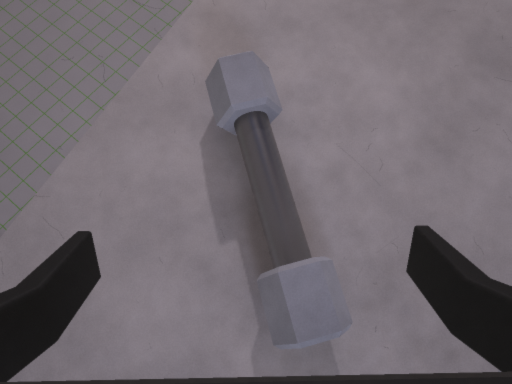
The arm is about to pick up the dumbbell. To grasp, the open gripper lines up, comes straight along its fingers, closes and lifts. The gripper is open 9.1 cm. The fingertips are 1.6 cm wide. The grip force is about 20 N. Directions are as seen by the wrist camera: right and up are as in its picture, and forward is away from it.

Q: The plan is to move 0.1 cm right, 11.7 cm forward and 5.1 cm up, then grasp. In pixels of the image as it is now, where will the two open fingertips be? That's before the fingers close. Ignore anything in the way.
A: (184, 140) and (328, 138)

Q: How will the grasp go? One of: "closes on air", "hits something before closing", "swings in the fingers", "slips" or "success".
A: slips
